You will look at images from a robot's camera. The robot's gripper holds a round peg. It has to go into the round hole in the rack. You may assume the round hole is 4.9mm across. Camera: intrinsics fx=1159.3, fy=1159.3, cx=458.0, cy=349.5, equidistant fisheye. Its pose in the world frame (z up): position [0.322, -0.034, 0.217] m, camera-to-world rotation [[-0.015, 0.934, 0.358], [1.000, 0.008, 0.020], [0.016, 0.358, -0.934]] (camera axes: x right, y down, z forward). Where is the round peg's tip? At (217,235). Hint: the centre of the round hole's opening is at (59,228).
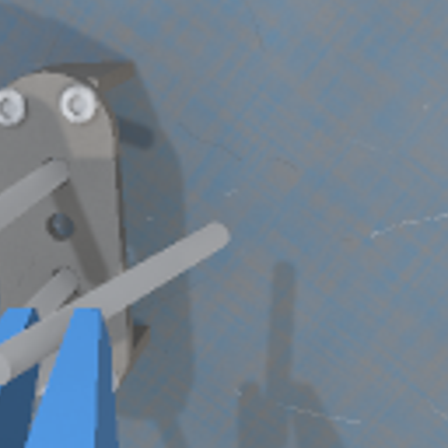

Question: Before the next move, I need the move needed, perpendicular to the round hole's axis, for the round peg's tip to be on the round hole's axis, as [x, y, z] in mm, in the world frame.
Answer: [-0.7, -28.7, 0.0]
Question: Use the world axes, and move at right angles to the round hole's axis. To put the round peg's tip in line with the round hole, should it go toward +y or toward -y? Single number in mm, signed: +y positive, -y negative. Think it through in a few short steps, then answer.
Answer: Move to the right ≈ -28.7 mm, along [-0.02, 1.00, 0.00]
Move toward the bottom of the picture ≈ -1.1 mm, along [1.00, 0.02, 0.00]
y: -28.7 × 1.0 + -1.1 × 0.02 = -28.7 mm
Answer: -28.7
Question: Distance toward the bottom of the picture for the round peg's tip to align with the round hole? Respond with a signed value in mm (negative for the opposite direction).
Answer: -1.1
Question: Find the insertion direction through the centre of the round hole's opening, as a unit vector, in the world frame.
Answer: [0.00, 0.00, -1.00]
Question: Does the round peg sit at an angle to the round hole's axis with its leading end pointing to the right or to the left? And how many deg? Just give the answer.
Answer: right, 14°
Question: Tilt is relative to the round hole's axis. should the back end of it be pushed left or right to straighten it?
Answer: right
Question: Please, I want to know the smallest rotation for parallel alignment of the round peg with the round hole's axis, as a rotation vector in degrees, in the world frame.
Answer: [-14, 1, 0]
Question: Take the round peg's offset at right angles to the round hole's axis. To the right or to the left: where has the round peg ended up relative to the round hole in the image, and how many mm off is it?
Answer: To the right, 28.7 mm
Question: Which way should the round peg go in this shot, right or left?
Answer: It should go left.
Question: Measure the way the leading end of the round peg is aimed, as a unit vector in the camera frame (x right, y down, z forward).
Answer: [0.23, -0.33, 0.91]
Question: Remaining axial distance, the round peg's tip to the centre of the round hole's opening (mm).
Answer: 3.0 mm
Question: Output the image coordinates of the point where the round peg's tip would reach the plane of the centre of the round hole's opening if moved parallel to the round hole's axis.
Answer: (220,230)
